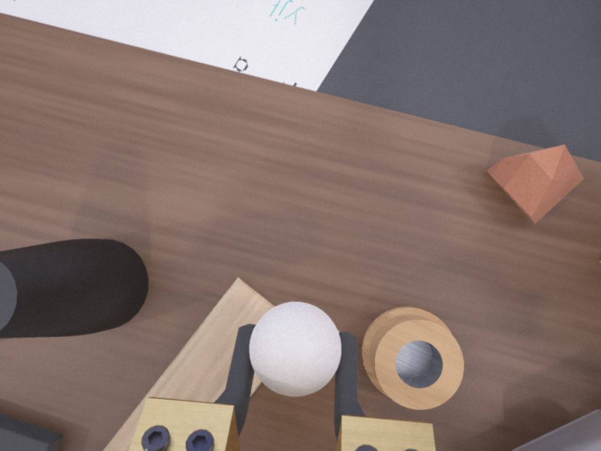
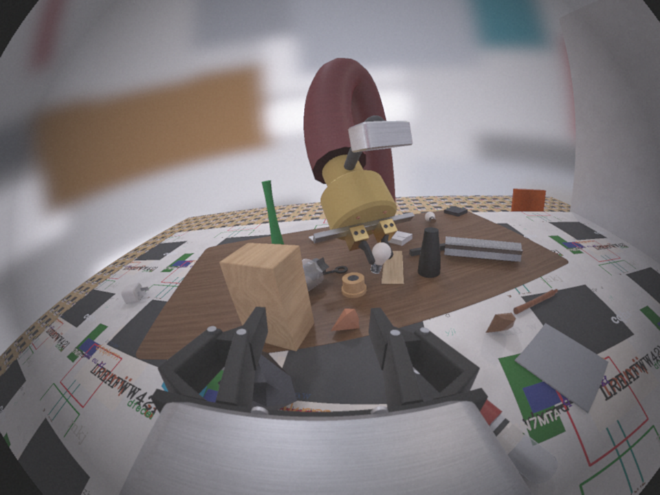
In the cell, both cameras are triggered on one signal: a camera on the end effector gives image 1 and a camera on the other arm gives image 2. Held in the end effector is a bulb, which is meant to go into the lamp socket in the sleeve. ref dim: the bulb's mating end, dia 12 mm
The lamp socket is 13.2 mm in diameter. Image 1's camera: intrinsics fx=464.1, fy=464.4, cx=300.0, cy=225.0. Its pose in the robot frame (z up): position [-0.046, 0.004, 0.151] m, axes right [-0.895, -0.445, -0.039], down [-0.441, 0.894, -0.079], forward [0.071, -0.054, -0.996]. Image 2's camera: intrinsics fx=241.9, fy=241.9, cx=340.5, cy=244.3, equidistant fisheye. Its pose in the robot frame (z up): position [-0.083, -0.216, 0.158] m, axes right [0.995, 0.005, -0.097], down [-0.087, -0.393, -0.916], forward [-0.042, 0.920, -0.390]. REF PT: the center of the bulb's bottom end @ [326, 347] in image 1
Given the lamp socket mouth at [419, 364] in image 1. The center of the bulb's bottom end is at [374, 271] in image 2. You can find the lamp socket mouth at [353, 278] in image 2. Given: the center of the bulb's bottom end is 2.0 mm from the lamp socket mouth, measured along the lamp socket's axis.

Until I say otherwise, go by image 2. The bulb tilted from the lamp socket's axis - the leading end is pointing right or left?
left
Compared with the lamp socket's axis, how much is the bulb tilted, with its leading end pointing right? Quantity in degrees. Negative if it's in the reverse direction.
-20
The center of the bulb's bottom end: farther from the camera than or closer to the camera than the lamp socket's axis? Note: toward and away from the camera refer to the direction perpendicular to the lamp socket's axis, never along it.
farther
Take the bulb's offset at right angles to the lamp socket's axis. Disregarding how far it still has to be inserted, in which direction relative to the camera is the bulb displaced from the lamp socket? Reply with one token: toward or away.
away
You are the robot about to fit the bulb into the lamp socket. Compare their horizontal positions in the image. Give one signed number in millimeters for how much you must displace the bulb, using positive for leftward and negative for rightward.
+25 mm
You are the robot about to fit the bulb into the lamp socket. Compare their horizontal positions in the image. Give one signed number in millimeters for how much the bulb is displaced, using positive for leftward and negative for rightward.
-25 mm
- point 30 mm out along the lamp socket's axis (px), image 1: [449, 394]
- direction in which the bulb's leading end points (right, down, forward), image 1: [0.34, 0.23, 0.91]
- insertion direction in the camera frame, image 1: [0.04, 0.08, 1.00]
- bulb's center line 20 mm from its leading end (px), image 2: [380, 256]
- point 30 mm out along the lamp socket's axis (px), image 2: [351, 253]
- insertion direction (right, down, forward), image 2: [0.10, 0.92, 0.39]
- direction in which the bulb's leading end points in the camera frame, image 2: [-0.25, 0.89, 0.39]
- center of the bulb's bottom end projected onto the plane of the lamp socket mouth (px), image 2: [374, 272]
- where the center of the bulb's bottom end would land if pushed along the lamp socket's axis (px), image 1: [326, 345]
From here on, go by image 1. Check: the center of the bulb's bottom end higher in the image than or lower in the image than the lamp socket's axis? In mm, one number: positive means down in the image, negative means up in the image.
-5
